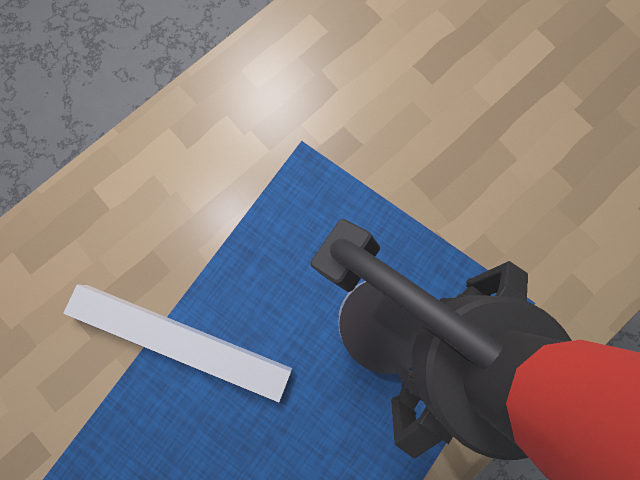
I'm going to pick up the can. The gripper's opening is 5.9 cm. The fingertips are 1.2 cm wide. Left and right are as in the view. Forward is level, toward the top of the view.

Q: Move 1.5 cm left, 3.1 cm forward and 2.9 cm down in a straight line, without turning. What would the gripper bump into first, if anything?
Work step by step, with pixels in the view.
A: Path of the gripper's tip: [424, 337] to [398, 299]
Height above the table: 4.8 cm to 2.0 cm
After 2.2 cm, a finger hits the can at [398, 349].
Answer: The can
